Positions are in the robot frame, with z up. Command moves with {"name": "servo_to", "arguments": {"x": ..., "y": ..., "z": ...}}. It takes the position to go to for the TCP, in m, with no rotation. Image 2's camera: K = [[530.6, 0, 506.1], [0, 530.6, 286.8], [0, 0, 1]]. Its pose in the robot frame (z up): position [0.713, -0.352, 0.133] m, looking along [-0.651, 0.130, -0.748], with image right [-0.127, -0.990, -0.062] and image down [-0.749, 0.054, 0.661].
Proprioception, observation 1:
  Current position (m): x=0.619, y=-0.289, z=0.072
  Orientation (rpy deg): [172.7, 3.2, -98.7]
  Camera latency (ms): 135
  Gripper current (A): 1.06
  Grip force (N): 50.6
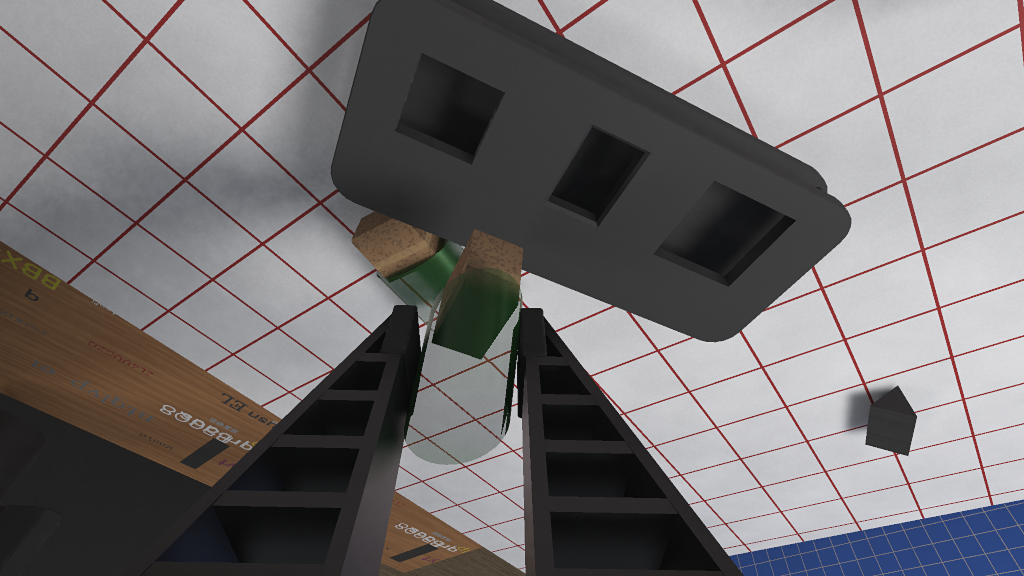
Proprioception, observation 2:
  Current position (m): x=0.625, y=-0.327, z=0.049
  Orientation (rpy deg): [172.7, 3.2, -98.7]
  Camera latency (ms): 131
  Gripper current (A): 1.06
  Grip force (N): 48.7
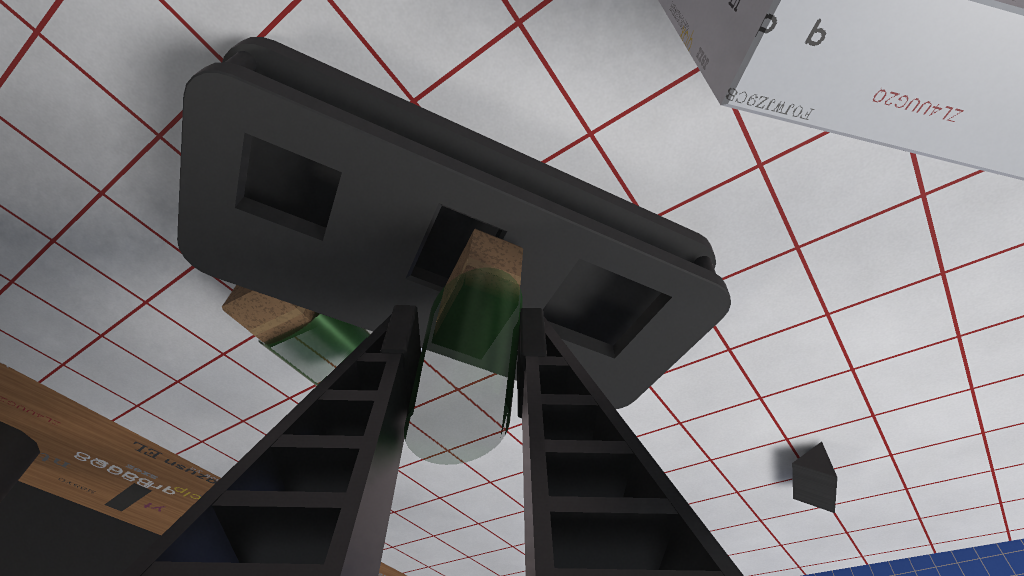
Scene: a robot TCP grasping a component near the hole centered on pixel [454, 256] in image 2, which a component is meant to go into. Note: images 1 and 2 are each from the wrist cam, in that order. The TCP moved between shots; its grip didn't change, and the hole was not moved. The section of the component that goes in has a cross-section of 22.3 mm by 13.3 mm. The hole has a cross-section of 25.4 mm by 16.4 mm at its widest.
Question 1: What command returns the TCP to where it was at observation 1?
{"name": "servo_to", "arguments": {"x": 0.619, "y": -0.289, "z": 0.072}}
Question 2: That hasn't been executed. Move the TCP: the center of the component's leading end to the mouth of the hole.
{"name": "servo_to", "arguments": {"x": 0.628, "y": -0.320, "z": 0.048}}
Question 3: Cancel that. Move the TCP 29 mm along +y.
{"name": "servo_to", "arguments": {"x": 0.625, "y": -0.298, "z": 0.049}}
